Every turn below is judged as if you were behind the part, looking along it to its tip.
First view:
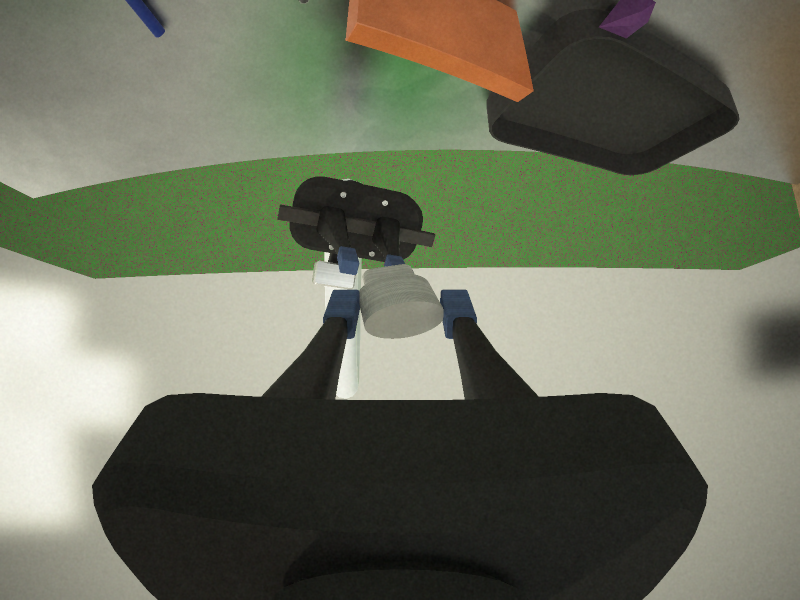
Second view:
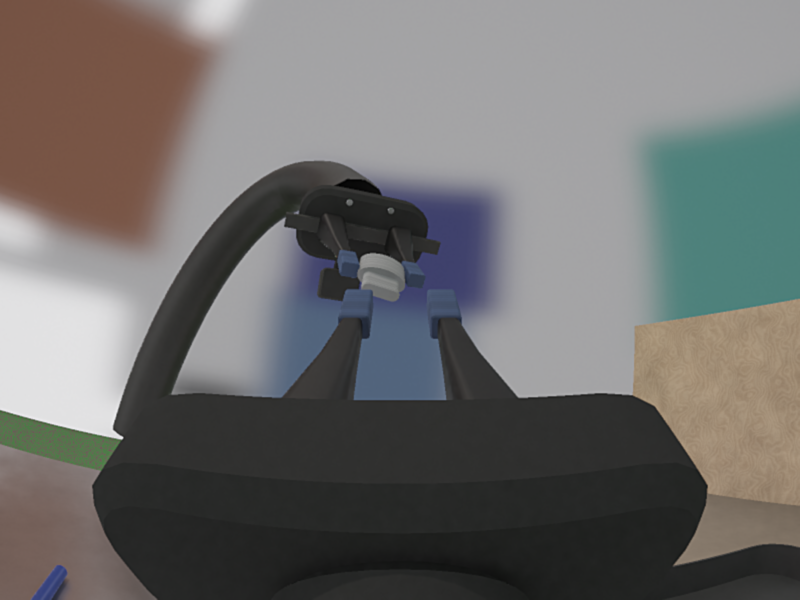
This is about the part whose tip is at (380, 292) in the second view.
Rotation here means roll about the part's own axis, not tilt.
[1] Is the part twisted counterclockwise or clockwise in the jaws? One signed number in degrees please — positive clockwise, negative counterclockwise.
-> -4
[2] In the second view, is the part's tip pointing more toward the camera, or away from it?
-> Toward
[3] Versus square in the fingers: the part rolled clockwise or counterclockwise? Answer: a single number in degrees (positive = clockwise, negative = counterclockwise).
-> -4
